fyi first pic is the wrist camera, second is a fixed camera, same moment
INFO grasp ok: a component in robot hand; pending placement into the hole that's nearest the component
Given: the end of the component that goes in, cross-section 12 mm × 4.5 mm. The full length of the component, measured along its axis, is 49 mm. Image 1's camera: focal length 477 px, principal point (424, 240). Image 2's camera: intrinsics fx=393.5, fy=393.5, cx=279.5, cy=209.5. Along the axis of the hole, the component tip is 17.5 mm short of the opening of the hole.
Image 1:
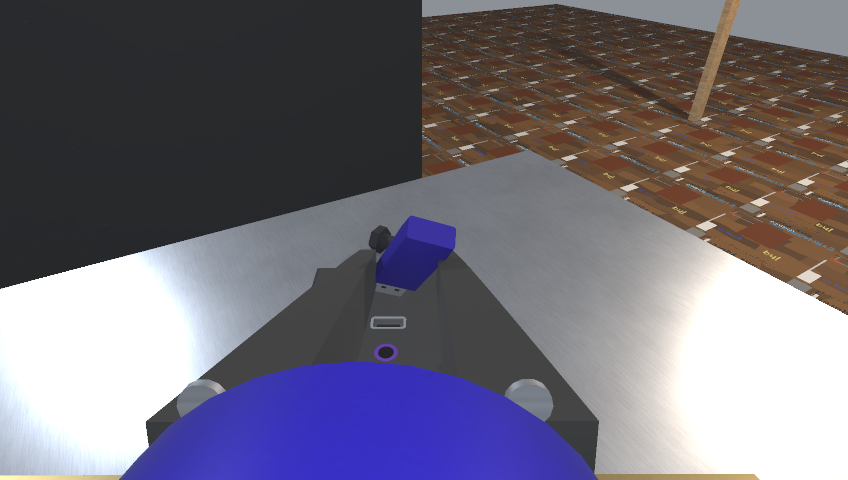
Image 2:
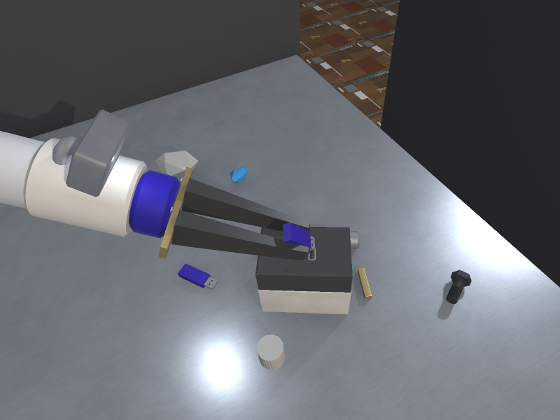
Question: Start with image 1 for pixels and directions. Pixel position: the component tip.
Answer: (386, 288)

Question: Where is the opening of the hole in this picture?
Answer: (388, 322)

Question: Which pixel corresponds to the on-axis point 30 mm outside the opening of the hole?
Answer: (385, 264)

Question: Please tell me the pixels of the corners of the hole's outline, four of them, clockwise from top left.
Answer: (373, 318), (403, 318), (403, 326), (372, 326)

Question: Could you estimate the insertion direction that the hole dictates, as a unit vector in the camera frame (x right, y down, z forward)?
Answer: [0.00, 0.83, 0.56]

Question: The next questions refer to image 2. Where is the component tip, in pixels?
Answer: (312, 243)

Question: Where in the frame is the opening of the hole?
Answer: (312, 254)

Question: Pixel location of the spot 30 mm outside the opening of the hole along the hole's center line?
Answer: (311, 236)

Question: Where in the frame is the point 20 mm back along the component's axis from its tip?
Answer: (303, 239)

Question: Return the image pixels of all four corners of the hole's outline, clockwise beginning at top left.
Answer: (309, 249), (314, 249), (314, 259), (309, 259)

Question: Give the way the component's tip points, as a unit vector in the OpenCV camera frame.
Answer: [0.52, 0.28, 0.80]

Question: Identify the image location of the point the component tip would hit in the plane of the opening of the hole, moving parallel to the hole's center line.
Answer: (312, 254)

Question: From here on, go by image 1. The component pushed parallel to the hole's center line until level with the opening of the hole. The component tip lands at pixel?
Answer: (388, 321)

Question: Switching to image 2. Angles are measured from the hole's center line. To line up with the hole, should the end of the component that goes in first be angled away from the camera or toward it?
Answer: toward

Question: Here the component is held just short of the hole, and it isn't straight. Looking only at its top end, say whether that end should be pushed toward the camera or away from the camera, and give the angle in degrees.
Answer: Away from the camera, 22°

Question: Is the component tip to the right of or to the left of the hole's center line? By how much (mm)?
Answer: 0.8 mm right

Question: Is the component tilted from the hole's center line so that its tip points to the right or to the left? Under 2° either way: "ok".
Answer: Right

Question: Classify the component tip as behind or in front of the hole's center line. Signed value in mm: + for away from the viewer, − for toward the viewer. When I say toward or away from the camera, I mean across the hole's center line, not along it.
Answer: 0.0
